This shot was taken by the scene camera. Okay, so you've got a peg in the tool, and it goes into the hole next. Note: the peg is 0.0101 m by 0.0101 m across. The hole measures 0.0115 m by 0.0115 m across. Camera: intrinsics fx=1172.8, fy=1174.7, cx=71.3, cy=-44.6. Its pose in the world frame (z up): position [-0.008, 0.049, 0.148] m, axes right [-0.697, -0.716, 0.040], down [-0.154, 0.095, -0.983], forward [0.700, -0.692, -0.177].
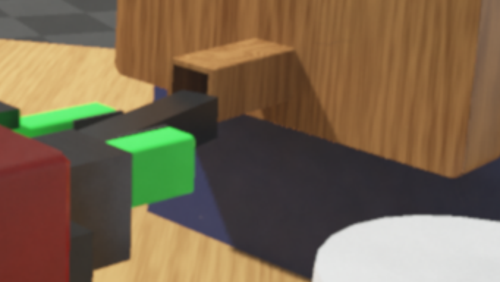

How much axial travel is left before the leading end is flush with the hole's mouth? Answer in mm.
2.2 mm
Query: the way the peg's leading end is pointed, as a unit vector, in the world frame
[0.16, -0.99, -0.01]
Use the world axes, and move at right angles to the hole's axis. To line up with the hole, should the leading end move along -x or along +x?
+x
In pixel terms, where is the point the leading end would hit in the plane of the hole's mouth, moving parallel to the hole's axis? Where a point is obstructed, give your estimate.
[205, 112]
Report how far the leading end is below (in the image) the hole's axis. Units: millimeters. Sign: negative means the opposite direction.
5.9
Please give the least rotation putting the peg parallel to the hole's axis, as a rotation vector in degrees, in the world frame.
[0, 0, -9]
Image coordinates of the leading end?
[199, 113]
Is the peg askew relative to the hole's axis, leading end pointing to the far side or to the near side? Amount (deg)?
Far side, 8°
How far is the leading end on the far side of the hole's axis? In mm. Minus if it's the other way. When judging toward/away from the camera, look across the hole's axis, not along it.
-3.2
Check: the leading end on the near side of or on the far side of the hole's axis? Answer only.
Near side
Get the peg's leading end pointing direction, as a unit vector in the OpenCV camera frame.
[0.60, -0.11, 0.79]
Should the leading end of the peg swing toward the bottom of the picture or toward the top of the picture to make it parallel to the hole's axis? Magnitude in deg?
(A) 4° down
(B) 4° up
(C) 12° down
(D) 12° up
A
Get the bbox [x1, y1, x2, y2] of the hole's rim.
[170, 63, 208, 119]
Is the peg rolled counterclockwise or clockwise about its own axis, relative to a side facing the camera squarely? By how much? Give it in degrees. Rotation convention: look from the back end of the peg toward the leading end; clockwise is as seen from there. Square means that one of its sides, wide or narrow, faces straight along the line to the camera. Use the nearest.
Clockwise, 29°
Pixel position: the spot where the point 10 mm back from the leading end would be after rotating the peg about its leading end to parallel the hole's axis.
[172, 121]
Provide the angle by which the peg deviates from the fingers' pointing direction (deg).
16°
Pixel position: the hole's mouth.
[189, 91]
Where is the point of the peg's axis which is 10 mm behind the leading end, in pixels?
[178, 122]
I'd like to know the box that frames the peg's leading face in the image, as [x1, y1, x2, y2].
[181, 90, 218, 137]
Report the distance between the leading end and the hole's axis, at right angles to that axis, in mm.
6.7 mm
